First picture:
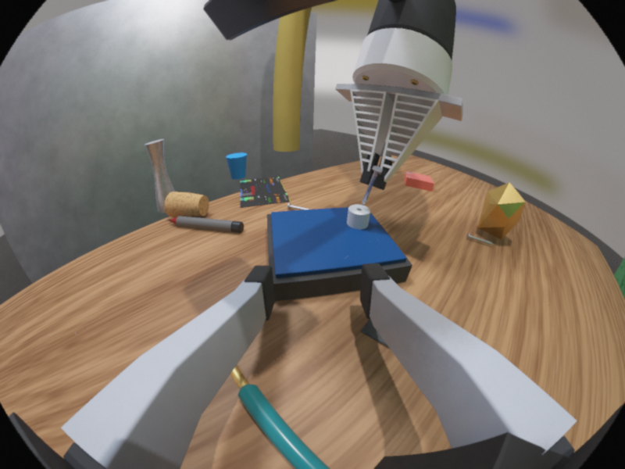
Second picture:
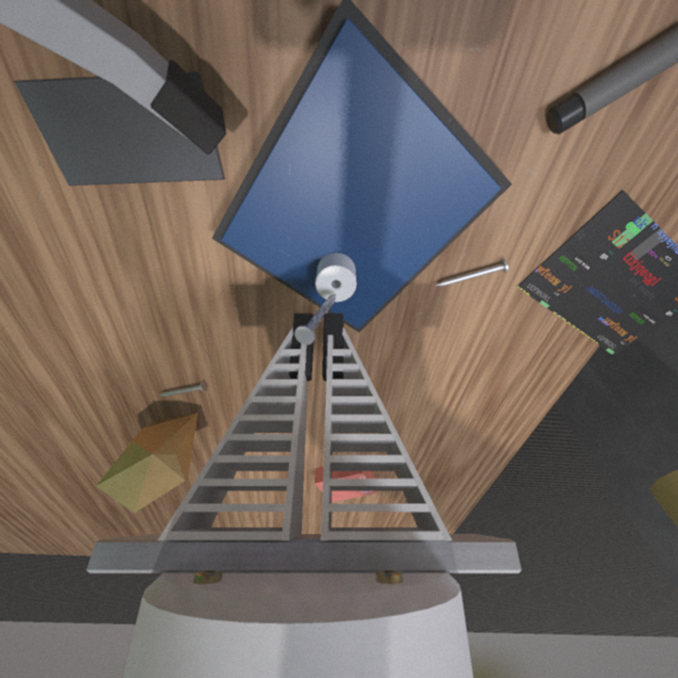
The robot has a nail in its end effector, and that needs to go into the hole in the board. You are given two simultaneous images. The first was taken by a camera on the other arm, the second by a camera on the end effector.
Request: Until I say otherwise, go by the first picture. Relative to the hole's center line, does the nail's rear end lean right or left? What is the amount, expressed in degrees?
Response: 11.5° right
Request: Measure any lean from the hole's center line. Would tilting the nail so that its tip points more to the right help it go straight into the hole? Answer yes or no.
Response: yes
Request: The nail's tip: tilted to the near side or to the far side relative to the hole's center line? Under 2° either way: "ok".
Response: Far side
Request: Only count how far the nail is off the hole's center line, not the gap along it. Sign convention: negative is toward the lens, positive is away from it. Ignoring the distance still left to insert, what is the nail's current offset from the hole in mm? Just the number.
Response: 2.8
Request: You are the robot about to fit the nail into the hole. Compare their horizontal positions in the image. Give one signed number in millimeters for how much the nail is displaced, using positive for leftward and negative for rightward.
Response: -1.6 mm
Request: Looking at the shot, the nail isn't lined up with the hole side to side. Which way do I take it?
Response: Left
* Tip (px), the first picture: (362, 205)
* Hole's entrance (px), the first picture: (359, 209)
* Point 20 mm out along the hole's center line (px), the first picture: (363, 183)
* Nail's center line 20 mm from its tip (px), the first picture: (371, 184)
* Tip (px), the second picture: (335, 294)
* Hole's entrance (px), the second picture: (335, 284)
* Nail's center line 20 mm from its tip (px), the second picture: (318, 316)
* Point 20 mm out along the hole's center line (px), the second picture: (334, 313)
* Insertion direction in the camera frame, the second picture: [0.00, -0.61, 0.79]
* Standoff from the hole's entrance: 1.6 mm
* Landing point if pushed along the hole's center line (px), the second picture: (335, 292)
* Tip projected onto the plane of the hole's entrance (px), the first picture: (361, 207)
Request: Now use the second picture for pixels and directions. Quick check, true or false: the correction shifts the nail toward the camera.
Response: True
